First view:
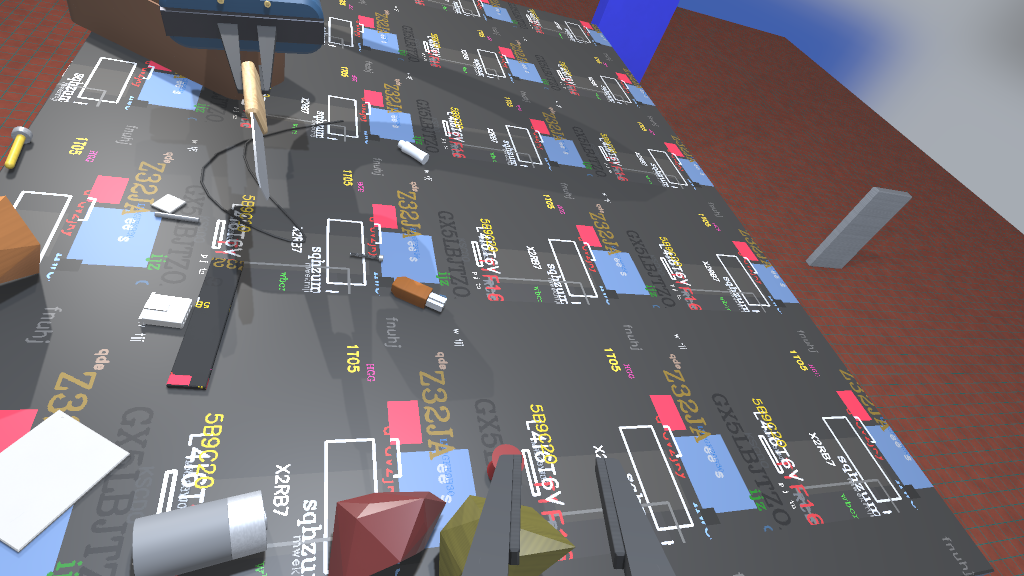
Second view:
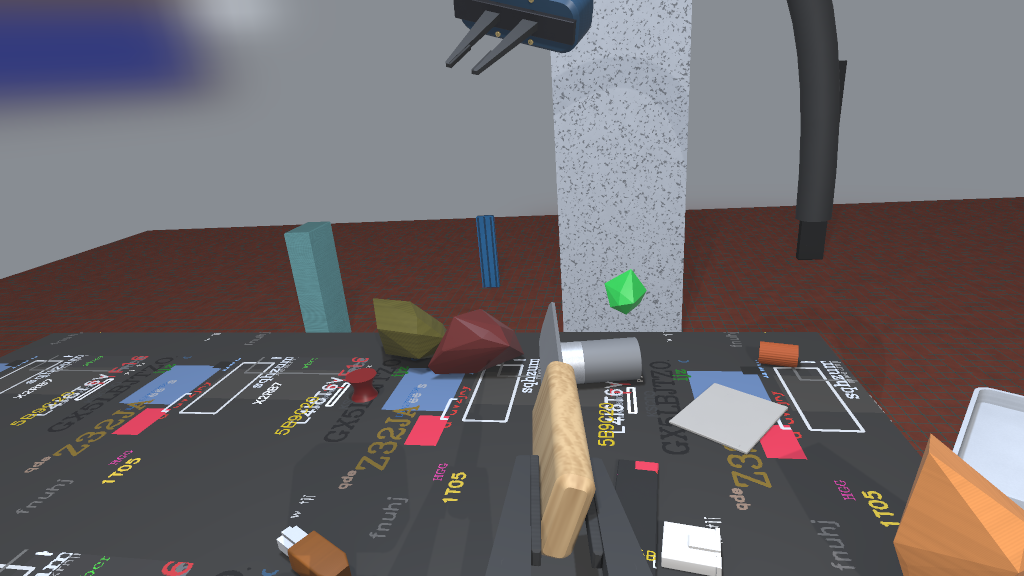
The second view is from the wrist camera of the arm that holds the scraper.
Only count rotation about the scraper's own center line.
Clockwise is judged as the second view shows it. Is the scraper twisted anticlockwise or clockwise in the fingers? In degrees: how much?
Clockwise, 14°
